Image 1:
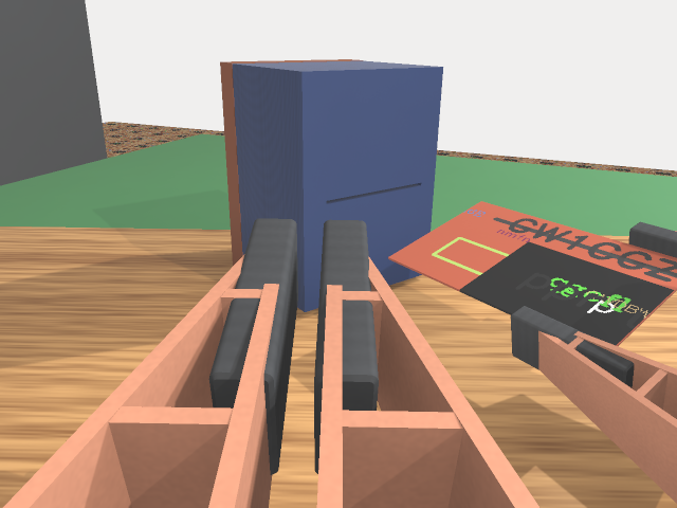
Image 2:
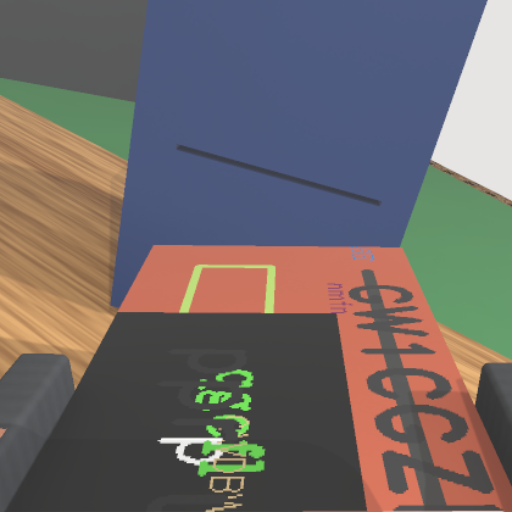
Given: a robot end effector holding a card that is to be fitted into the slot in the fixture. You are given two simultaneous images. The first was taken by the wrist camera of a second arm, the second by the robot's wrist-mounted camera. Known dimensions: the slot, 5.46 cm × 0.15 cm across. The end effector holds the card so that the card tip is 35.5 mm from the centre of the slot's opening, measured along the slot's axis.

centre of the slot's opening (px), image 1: (376, 192)
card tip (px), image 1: (437, 228)
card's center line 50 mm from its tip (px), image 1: (547, 268)
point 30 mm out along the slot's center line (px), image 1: (424, 209)
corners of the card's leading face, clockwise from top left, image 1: (390, 255), (478, 202), (479, 204), (390, 257)
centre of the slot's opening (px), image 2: (281, 176)
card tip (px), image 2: (278, 247)
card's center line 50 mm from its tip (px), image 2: (274, 355)
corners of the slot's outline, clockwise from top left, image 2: (180, 144), (378, 200), (376, 205), (179, 150)
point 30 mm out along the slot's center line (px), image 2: (277, 207)
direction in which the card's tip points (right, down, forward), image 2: [-0.03, -0.53, 0.85]
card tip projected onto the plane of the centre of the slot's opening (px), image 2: (282, 204)
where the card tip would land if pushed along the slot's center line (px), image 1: (379, 207)
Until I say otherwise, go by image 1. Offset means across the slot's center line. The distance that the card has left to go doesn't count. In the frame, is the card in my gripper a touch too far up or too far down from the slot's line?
down
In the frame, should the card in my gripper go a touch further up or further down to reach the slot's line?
up
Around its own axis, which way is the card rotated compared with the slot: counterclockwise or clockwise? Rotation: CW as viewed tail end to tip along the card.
counterclockwise
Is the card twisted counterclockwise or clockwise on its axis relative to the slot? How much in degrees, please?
counterclockwise, 14°
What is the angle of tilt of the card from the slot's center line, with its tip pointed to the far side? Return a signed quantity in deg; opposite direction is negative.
-1
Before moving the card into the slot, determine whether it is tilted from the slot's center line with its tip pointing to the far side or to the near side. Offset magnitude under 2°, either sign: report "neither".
neither
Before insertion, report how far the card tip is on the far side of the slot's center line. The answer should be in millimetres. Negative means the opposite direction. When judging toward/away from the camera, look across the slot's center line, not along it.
4.8
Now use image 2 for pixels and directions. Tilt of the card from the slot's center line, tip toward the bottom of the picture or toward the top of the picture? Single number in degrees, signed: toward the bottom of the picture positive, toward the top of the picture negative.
0
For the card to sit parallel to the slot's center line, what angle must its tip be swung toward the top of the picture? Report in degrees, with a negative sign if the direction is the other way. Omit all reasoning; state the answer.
0
